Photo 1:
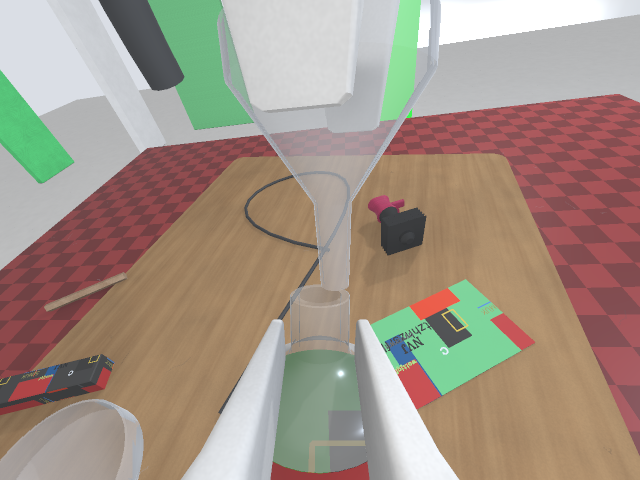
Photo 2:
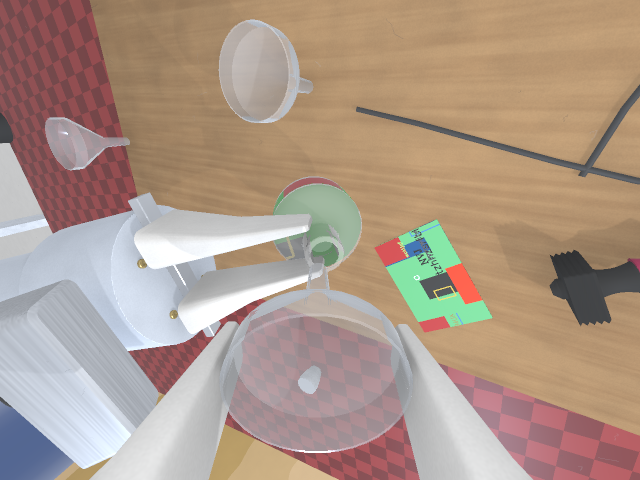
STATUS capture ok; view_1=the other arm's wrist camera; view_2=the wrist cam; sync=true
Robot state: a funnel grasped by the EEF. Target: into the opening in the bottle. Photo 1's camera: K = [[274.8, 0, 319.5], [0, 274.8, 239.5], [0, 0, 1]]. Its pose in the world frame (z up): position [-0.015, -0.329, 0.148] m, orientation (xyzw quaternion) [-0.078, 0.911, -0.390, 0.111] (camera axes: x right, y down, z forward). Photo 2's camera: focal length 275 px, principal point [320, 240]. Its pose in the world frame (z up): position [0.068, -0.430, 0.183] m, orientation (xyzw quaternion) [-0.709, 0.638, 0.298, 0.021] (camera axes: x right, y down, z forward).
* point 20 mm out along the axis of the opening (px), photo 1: [319, 233]
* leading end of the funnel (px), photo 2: [318, 270]
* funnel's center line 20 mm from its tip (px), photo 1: [333, 220]
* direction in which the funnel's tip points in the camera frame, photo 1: [0.04, 0.96, 0.29]
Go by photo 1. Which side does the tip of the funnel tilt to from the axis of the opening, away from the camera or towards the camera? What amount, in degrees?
6° away
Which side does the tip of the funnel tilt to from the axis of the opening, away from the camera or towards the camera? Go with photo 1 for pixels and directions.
away
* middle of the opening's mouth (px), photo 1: [319, 294]
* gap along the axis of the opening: 5.2 mm
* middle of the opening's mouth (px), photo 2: [324, 254]
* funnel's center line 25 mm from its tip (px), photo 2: [317, 301]
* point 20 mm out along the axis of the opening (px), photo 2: [330, 275]
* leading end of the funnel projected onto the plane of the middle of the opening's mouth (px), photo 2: [317, 265]
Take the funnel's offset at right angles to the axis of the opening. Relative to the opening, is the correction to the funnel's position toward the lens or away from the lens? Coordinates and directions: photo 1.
Away from the lens
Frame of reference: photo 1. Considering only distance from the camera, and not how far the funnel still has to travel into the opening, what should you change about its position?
Move it farther from the camera
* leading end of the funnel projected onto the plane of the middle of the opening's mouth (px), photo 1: [334, 300]
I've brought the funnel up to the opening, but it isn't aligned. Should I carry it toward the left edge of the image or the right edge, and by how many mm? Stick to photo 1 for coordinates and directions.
The left edge, 4.7 mm
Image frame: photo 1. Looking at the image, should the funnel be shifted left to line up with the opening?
Yes
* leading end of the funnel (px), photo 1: [335, 284]
